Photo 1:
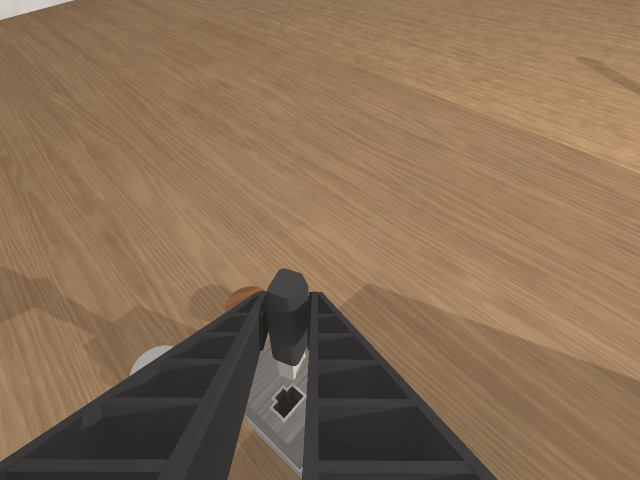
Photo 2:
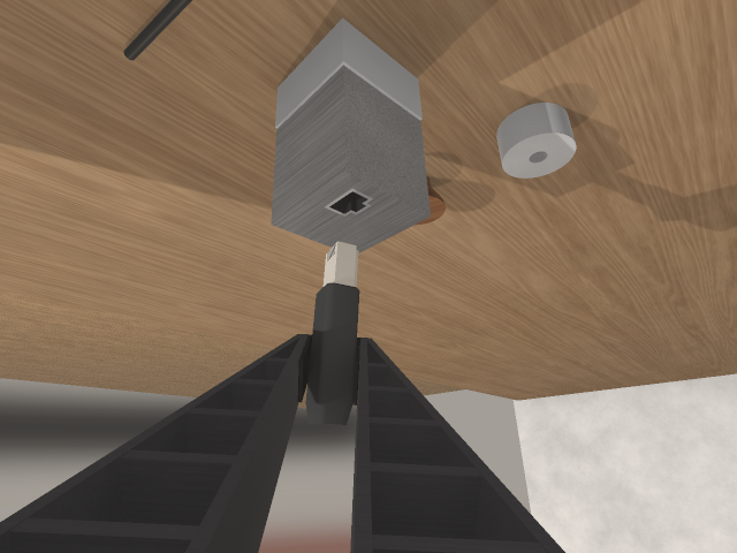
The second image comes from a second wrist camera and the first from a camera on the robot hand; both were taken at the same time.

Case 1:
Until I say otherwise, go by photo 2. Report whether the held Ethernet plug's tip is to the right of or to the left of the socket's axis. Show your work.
Tip at (340, 249), socket at (348, 203)
Gap along the axis ≈ 11.5 mm
Pushed straight in, it lands at (340, 220)
Its miss has a component of 8.2 px left
Scale that way ≈ 2.96 px/mm
Offset = 8.2 / 2.96 = 2.8 mm
Answer: Left
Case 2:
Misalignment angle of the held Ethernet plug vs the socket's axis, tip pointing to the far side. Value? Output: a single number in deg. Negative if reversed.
-2
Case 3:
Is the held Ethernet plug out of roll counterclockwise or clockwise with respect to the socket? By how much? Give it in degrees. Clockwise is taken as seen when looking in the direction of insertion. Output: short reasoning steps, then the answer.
Across its tip, its midline runs from (328, 246) to (352, 252)
Matched to the socket, that would run from (330, 245) to (350, 253)
So it's rolled about 19° counterclockwise
Answer: Counterclockwise, 19 degrees
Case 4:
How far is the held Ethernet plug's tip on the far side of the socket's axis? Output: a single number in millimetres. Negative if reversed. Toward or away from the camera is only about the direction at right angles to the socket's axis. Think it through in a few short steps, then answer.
Photo 2: tip at (340, 249), socket at (348, 203)
Photo 1: tip at (292, 365), socket at (288, 401)
Let g be the gap along the axis, d the offset away from photo 2's camera, and s the offset to the right in photo 2
s ≈ -2.8 mm
In photo 2 it looks 15.4 mm out along the axis: 0.84 g + 0.54 d + 0.01 s = 15.4
In photo 1 it looks 12.4 mm out along the axis: 0.37 g + 0.86 d + 0.36 s = 12.4
Solving: g = 11.5 mm, d = 10.6 mm
Answer: 10.6
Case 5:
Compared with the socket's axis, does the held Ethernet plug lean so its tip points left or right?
Right
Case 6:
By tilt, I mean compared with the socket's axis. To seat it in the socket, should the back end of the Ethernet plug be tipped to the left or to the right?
right
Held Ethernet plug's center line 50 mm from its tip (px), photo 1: (286, 295)
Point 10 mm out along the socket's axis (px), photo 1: (285, 392)
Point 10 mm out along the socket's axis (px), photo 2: (349, 229)
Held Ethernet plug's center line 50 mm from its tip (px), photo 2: (329, 401)
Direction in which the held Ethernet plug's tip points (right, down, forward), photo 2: [0.05, -0.93, 0.37]
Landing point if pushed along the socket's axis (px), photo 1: (295, 377)
